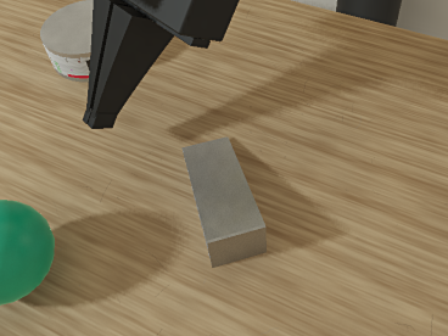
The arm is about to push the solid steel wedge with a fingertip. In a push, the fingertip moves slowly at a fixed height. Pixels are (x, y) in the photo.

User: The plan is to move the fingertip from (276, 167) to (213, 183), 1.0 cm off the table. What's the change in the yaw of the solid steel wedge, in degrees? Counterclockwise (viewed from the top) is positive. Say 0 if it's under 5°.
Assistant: 32

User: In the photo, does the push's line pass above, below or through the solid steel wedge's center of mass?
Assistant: Above it

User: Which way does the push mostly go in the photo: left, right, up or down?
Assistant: left
